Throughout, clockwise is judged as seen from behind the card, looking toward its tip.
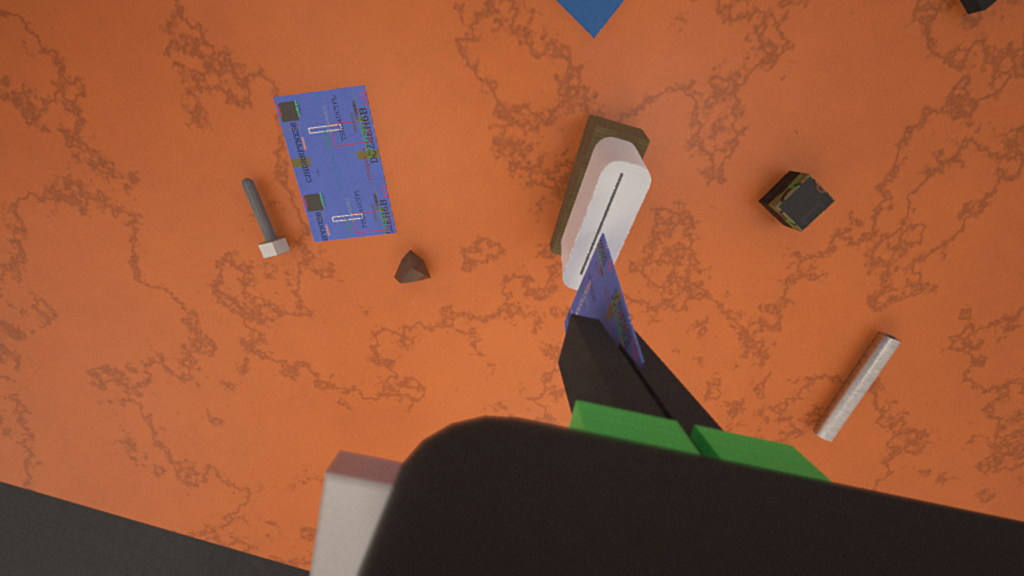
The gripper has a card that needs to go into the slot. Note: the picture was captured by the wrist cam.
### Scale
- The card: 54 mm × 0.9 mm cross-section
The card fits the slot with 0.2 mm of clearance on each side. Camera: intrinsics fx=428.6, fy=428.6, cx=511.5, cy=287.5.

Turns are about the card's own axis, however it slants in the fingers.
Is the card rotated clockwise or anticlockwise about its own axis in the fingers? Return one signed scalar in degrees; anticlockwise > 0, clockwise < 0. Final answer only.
-3
